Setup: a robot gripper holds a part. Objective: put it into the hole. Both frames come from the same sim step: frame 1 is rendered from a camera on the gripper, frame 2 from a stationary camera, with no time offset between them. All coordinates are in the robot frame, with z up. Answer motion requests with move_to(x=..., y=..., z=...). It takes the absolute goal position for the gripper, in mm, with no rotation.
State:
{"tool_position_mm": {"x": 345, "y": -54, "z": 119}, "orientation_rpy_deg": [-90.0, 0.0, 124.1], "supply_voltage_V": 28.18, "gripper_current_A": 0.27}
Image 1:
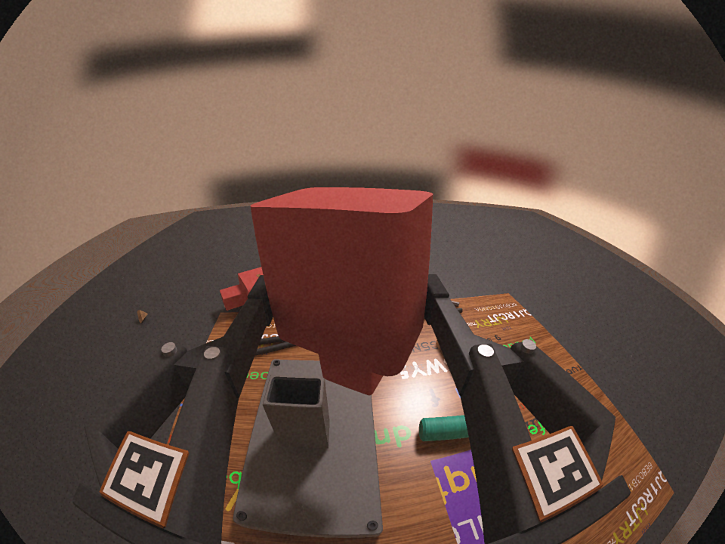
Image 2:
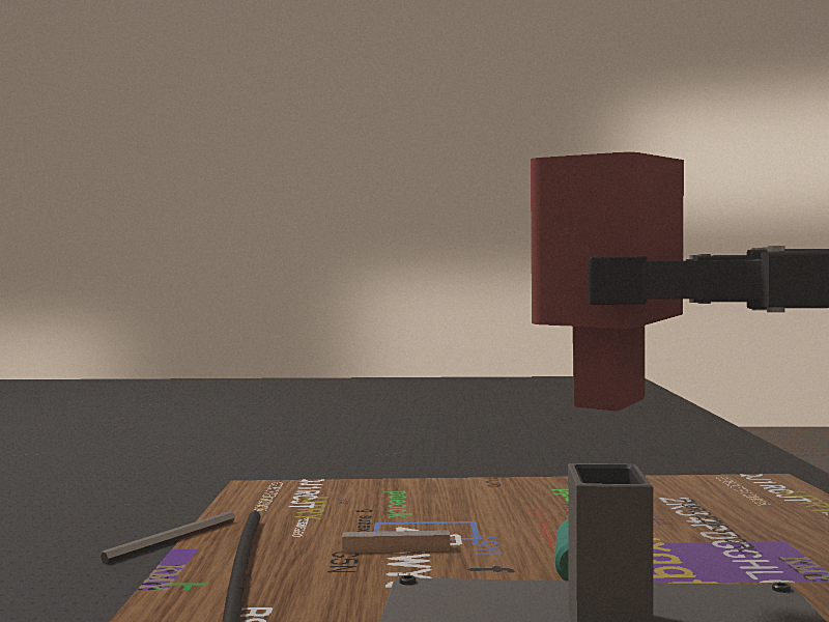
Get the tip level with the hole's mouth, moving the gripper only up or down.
move_to(x=345, y=-54, z=102)
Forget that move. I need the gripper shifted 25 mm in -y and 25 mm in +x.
move_to(x=370, y=-79, z=119)
